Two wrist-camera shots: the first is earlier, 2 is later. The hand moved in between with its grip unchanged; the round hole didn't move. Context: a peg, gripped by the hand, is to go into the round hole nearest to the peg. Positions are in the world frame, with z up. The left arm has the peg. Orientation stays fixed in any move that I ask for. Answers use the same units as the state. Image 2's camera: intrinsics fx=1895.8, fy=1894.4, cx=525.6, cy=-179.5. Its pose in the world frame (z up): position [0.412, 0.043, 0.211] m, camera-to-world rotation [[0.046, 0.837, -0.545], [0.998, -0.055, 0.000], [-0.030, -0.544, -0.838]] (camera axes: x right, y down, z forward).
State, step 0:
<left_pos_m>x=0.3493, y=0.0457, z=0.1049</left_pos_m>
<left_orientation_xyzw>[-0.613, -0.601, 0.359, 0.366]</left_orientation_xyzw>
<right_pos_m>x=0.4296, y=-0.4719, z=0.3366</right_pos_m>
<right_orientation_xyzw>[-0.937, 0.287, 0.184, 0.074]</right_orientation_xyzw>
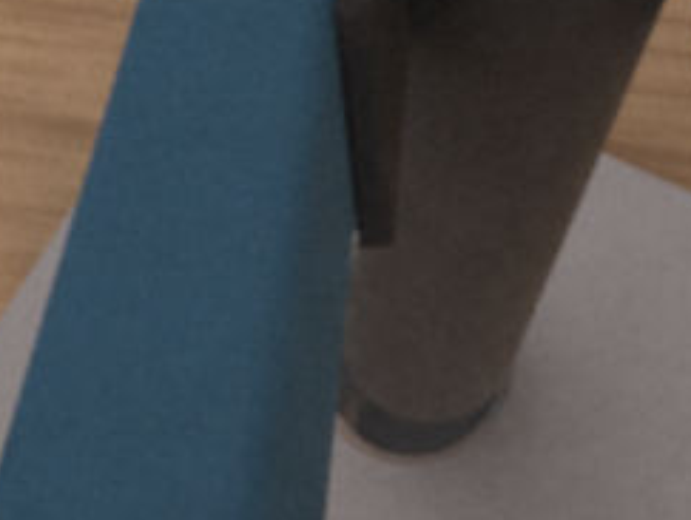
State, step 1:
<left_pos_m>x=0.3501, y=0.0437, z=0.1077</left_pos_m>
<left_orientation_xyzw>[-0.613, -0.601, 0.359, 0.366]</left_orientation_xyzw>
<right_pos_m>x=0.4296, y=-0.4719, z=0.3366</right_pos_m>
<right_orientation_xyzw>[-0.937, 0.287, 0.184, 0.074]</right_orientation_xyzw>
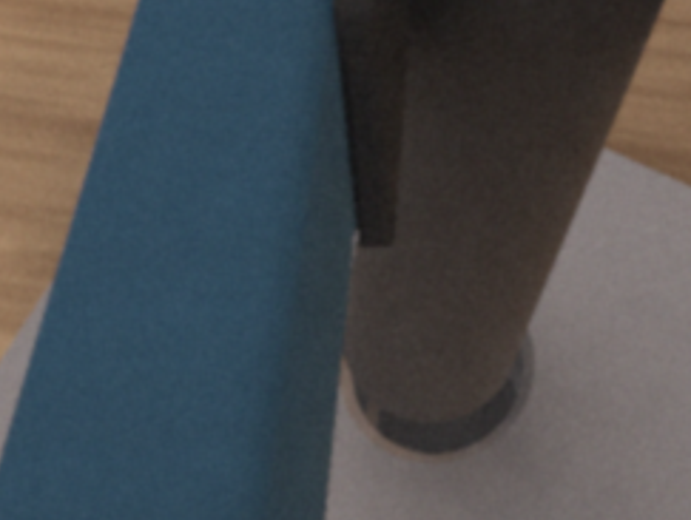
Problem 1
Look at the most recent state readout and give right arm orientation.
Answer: [-0.937, 0.287, 0.184, 0.074]
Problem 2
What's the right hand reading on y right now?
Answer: -0.4719
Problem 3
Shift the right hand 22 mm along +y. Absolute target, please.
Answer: x=0.4296, y=-0.4499, z=0.3366
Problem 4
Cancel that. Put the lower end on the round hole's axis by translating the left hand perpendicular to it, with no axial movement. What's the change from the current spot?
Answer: x=-0.0002, y=0.0000, z=0.0000
